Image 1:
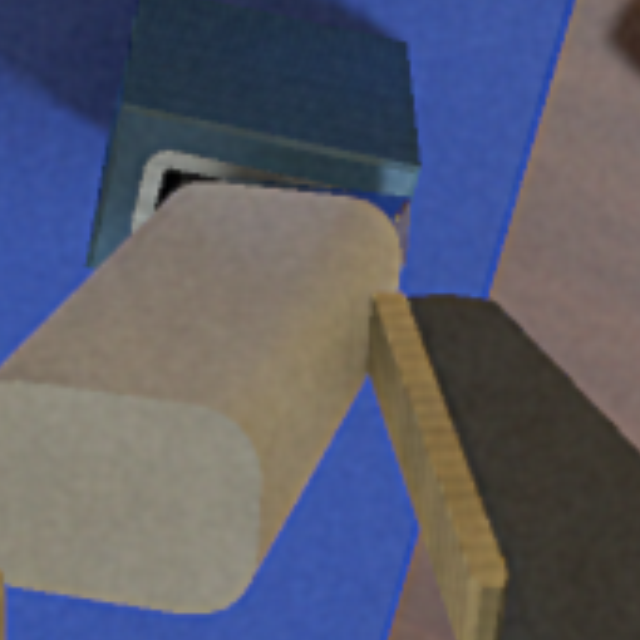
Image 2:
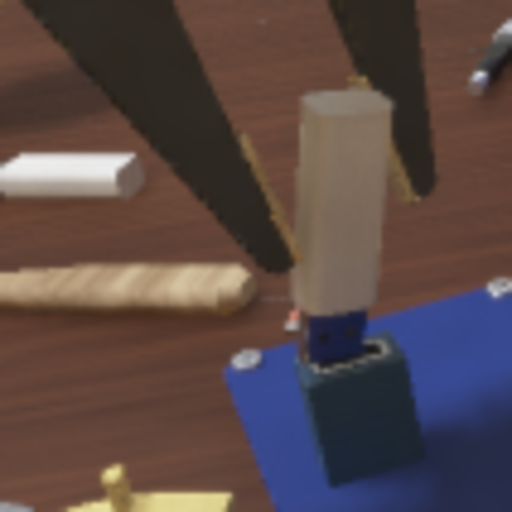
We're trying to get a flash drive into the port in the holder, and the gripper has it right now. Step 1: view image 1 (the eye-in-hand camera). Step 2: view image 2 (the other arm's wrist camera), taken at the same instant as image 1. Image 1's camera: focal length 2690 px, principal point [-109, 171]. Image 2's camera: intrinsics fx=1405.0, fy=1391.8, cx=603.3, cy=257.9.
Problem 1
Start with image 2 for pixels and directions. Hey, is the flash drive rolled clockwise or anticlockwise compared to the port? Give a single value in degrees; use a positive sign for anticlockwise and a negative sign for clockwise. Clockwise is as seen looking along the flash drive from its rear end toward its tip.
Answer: 10
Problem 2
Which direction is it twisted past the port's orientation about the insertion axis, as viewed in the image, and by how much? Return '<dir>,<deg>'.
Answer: counterclockwise,10
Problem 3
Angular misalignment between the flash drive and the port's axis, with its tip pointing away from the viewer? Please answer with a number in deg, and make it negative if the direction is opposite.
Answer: 4
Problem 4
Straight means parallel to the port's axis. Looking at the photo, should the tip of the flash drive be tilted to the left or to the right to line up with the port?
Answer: To the right.
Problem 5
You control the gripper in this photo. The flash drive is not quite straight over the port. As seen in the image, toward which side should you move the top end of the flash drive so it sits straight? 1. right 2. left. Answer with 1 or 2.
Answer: 2
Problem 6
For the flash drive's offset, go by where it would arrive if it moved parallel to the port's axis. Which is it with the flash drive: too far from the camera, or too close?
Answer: Too close to the camera, 3 mm.
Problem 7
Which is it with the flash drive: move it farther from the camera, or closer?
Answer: Move it farther from the camera, 3 mm.
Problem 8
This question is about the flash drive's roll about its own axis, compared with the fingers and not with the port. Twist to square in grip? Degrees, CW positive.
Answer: -3°
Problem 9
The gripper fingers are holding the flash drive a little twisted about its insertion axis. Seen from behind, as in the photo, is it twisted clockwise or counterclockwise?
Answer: Clockwise
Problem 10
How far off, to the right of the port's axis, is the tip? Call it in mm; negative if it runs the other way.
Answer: -3
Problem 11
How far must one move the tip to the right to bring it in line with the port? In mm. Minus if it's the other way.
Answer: 3
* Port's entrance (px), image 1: [250, 220]
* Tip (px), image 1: [314, 219]
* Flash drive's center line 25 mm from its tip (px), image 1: [229, 331]
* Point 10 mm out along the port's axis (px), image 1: [247, 285]
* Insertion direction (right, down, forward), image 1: [0.14, -0.38, 0.91]
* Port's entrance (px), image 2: [348, 356]
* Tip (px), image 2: [330, 354]
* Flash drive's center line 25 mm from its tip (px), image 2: [338, 238]
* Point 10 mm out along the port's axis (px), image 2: [339, 311]
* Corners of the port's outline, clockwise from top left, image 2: [314, 359], [376, 341], [383, 352], [320, 371]
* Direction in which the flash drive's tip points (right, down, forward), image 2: [-0.15, 0.87, 0.46]
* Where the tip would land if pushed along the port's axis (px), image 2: [332, 366]
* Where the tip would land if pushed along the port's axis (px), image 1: [314, 203]
